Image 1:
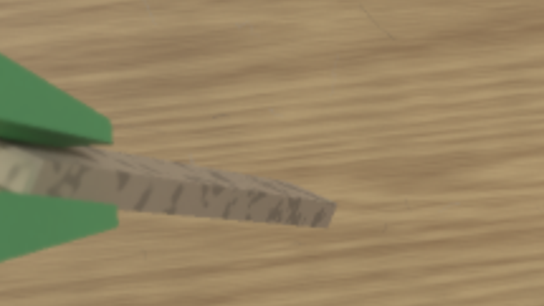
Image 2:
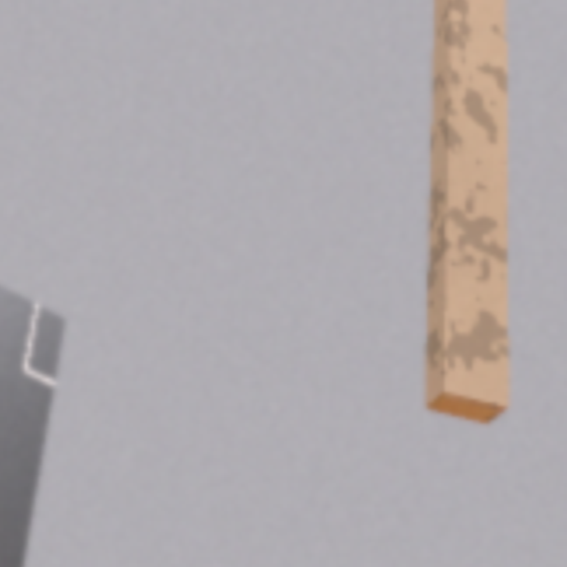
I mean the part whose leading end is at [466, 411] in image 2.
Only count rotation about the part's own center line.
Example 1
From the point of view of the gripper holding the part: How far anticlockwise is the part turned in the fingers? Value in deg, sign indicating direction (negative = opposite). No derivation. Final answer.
-27
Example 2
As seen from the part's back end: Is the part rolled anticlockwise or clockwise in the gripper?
Clockwise
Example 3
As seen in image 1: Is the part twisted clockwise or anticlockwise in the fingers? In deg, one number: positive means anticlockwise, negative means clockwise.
-27
